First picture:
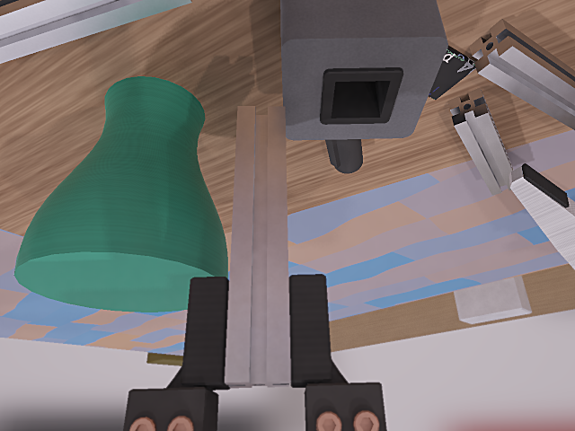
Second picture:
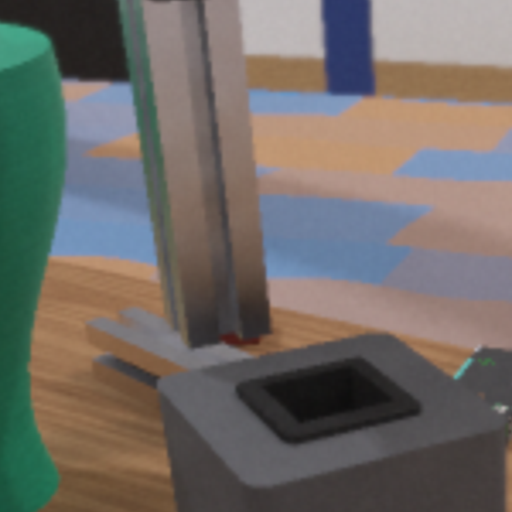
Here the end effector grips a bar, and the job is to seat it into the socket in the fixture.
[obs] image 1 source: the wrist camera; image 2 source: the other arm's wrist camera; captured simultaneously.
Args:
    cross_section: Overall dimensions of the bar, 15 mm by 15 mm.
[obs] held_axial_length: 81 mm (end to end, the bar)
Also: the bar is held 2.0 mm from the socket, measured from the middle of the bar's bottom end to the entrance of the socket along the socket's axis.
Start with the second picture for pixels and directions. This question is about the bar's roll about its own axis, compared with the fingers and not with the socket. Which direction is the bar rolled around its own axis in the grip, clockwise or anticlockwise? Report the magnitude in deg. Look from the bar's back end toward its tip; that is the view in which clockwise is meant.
3° clockwise
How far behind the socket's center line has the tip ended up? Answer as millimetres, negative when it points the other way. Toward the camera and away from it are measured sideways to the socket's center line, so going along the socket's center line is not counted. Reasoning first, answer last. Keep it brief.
The second picture: tip at (218,328), socket at (327,393)
The first picture: tip at (262,121), socket at (359,100)
Let g be the gap along the axis, d the offset away from the second picture's camera, and s the offset to the right in the second picture
s ≈ -17.2 mm
In the second picture it looks 12.5 mm out along the axis: 0.92 g + 0.4 d + 0.02 s = 12.5
In the first picture it looks -32.3 mm across the axis (right is positive): -0.84 d + 0.54 s = -32.3
Solving: g = 2.0 mm, d = 27.4 mm
Final answer: 27.4
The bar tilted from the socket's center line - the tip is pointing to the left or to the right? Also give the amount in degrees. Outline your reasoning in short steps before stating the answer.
Tip at (218,328)
50 mm back along its center line: (180,22)
If it were straight, that would be at (180,22)
The difference has a component of 0.0 px to the left
At about 6.48 px/mm, that's 0.0 / 6.48 = 0.0 mm
Its back end leans asin(0.0 / 50) = 0° that way
Final answer: 0°
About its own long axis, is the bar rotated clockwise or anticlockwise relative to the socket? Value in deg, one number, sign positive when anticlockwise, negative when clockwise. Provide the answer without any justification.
-3
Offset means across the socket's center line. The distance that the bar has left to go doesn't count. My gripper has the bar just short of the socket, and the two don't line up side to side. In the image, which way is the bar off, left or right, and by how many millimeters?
Left, 17.2 mm
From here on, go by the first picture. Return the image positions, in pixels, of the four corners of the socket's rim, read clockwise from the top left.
(335,81), (390,80), (380,117), (331,118)
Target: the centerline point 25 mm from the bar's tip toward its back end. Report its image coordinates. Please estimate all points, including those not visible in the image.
(261,186)
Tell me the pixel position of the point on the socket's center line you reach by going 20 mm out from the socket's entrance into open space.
(365,151)
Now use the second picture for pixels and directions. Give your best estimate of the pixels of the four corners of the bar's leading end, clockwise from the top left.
(165,321), (245,307), (272,334), (189,349)
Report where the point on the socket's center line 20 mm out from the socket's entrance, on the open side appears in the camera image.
(318,273)
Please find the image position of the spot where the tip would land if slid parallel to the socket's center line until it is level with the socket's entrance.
(219,338)
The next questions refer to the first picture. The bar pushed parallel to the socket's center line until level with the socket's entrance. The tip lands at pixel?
(262,117)
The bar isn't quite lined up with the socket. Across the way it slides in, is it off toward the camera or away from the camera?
away
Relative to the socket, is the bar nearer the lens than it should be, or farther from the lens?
Farther
